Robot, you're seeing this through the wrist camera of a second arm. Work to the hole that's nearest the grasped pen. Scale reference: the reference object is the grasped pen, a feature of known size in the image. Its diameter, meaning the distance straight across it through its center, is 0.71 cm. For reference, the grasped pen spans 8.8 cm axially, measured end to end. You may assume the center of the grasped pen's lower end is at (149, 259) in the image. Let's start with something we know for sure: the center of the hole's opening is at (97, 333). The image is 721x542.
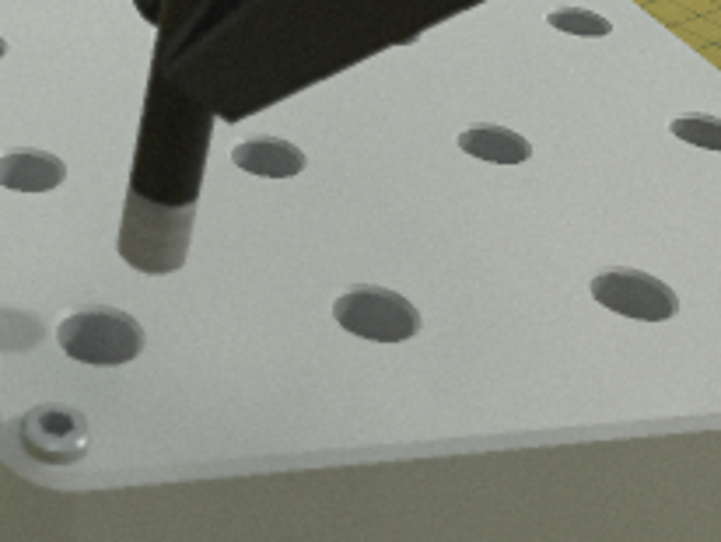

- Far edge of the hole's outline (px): (101, 308)
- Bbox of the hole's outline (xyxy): [56, 307, 139, 361]
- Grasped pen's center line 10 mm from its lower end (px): (166, 175)
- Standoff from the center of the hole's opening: 0.009 m
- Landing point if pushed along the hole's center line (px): (140, 334)
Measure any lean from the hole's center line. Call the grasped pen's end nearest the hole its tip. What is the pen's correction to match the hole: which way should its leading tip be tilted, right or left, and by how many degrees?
Right, 3 degrees
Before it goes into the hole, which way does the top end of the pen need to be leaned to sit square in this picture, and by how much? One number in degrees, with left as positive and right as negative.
3°
